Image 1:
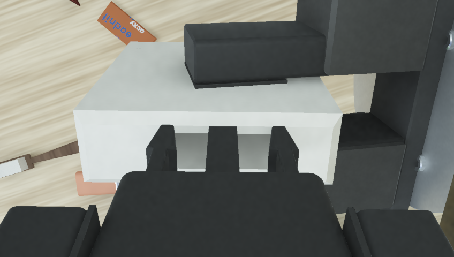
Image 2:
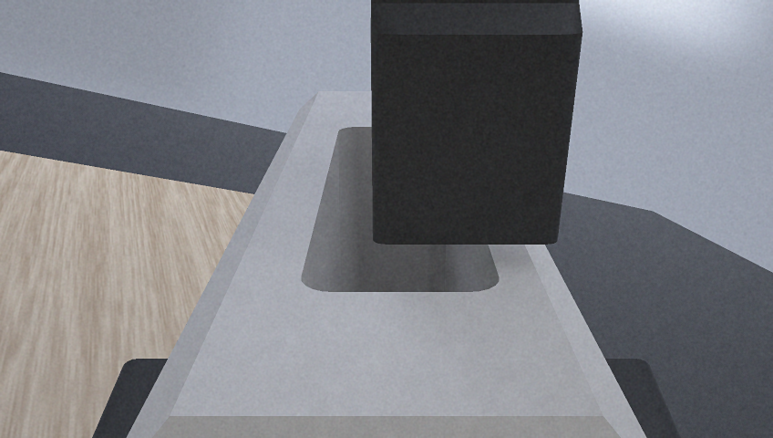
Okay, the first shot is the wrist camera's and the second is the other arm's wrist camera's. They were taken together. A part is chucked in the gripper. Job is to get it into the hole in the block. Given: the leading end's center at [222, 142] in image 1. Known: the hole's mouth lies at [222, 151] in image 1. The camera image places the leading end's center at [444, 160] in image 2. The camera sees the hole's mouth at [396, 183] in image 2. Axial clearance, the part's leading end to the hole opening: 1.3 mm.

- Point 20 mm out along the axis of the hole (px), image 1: [222, 212]
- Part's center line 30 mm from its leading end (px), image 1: [221, 249]
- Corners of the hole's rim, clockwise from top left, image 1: [153, 132], [292, 134], [289, 169], [156, 168]
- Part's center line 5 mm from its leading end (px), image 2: [446, 69]
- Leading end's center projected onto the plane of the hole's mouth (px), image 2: [443, 183]
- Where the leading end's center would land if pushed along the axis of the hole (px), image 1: [222, 139]
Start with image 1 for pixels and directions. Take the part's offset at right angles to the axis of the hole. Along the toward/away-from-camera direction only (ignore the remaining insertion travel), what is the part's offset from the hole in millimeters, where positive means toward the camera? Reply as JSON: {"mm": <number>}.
{"mm": 3}
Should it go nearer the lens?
No
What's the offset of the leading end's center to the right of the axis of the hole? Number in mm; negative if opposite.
0
